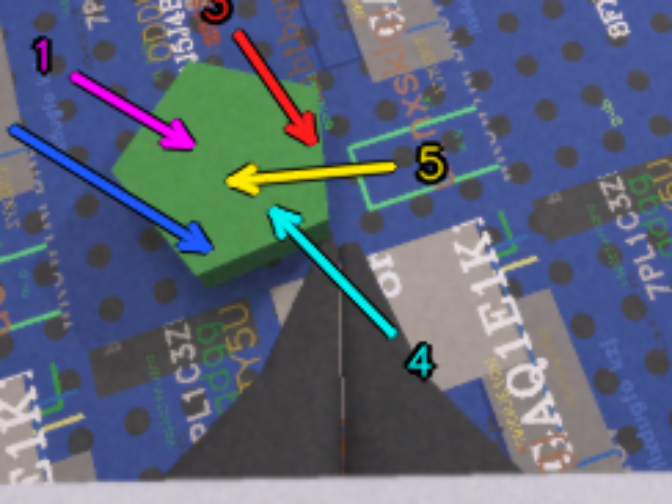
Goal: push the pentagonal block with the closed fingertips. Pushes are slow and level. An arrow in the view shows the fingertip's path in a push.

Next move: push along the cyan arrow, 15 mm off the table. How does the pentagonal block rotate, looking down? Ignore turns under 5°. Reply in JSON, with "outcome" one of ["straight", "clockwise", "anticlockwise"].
{"outcome": "straight"}
